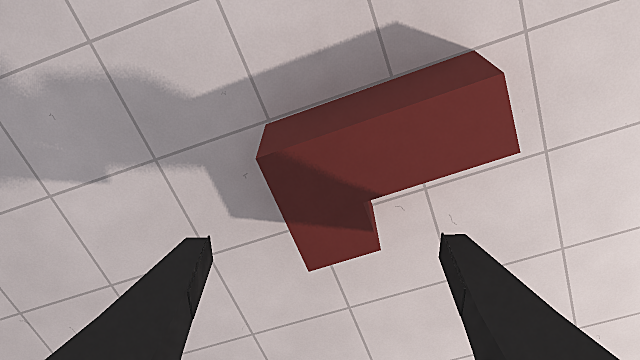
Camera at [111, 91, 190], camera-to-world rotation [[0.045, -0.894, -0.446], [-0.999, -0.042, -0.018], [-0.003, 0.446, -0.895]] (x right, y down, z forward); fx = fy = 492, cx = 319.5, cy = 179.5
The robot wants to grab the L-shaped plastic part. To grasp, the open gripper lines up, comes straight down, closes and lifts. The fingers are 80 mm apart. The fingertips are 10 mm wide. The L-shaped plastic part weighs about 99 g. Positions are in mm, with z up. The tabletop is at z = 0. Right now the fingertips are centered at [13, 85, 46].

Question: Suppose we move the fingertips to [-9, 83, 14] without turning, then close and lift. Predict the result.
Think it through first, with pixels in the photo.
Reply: Open fingertips: [234, 249] and [421, 247]
Their height above the table: 14 mm
Way in: clear.
The fingers overlap it by 20 mm from their tips.
They meet a corner or a slope.
That's too steep for friction to hold.
Answer: It slips out as the fingers close.
